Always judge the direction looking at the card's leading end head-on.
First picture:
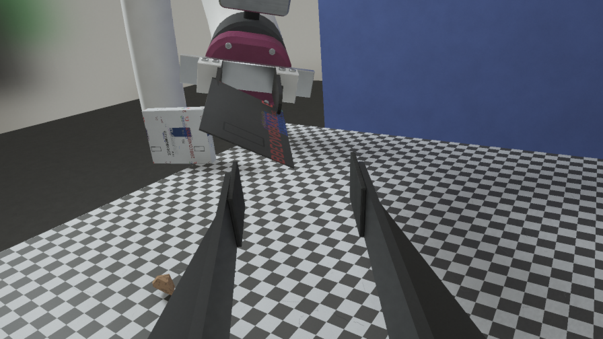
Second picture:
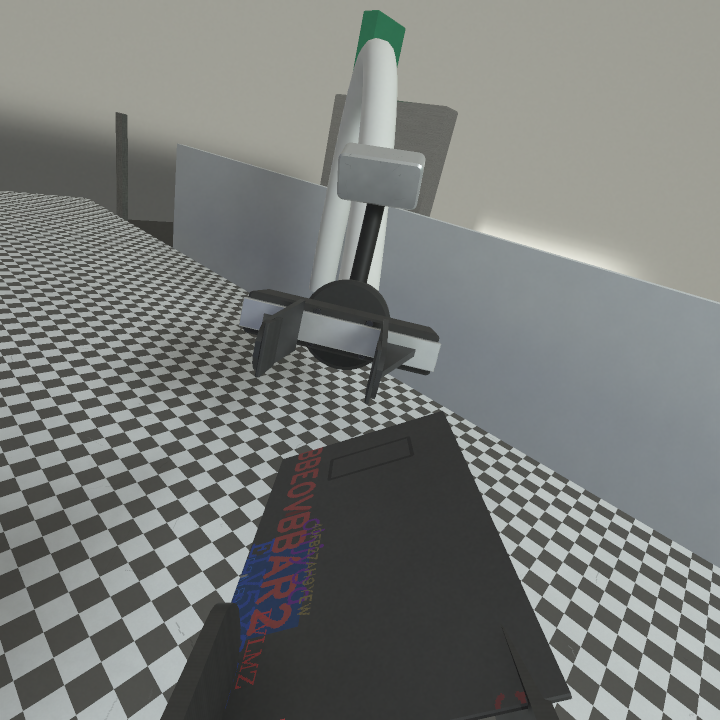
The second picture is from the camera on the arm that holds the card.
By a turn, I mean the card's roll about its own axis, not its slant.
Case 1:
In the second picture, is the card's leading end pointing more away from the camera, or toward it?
Away
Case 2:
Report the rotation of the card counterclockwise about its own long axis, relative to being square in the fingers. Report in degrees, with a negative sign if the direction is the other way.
-19
